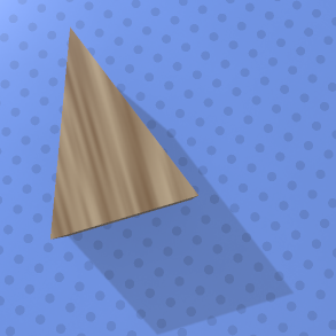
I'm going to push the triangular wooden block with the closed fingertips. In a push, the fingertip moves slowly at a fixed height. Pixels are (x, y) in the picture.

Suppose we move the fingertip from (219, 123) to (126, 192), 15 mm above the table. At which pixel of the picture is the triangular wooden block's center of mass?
(110, 158)

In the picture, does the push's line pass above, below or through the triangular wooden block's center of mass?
Below it

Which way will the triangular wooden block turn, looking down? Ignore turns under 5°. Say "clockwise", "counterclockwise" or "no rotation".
clockwise
